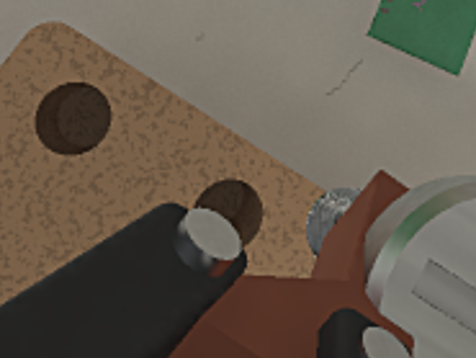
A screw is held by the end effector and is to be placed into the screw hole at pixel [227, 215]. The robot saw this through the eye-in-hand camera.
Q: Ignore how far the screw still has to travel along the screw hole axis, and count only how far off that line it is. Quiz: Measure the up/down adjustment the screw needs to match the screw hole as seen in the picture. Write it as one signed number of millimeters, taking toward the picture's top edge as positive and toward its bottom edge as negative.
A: -1.8 mm

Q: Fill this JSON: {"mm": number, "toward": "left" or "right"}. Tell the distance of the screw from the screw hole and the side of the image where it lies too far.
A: {"mm": 14.4, "toward": "right"}

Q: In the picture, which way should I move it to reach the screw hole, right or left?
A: left

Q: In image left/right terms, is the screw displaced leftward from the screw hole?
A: No
